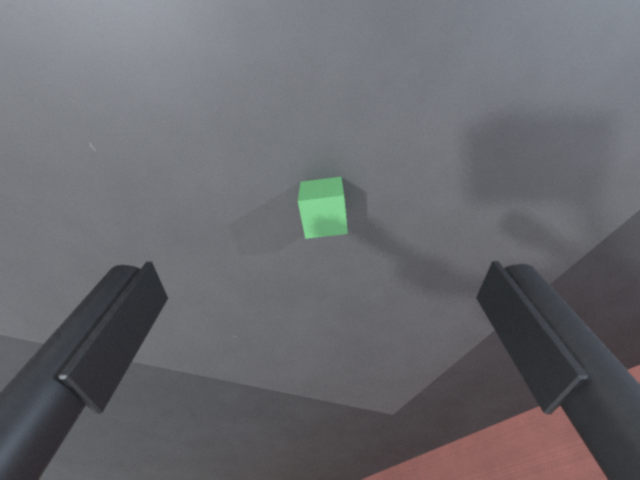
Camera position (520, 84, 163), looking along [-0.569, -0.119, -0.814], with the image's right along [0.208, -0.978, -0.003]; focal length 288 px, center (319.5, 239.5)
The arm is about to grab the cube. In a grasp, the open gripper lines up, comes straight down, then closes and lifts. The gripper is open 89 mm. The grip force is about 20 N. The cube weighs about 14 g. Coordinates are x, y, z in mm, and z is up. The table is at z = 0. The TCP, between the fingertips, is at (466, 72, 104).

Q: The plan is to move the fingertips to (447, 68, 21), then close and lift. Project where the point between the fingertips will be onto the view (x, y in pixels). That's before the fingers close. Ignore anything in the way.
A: (322, 200)

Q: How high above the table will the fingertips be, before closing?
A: 21 mm

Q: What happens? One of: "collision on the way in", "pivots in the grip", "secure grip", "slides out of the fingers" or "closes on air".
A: secure grip

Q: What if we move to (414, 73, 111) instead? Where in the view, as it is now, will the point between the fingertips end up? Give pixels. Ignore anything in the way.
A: (289, 394)

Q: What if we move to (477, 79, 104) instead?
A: (303, 242)
